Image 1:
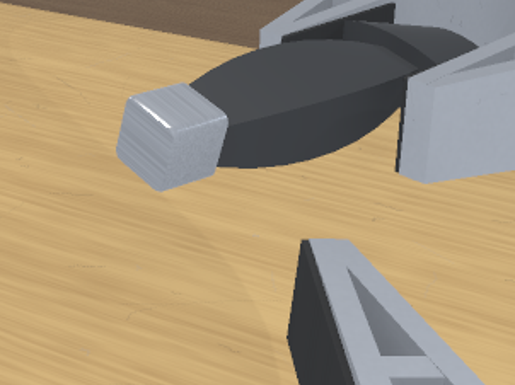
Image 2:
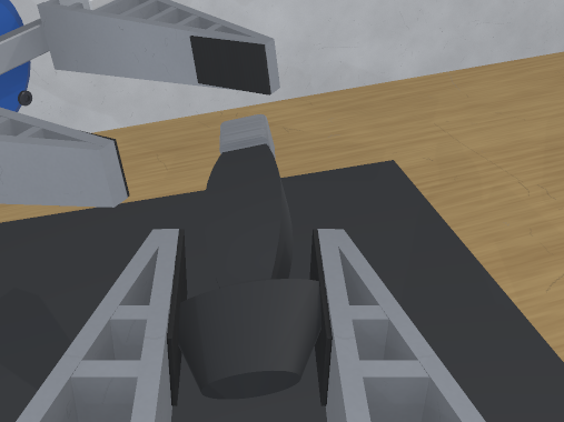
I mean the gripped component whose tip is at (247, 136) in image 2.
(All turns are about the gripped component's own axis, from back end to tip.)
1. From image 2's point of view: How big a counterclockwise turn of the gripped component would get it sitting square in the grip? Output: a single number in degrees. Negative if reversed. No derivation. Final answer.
-14

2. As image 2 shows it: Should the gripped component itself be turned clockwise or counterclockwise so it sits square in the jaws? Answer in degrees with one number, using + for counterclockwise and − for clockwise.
-14

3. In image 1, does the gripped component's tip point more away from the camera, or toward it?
toward
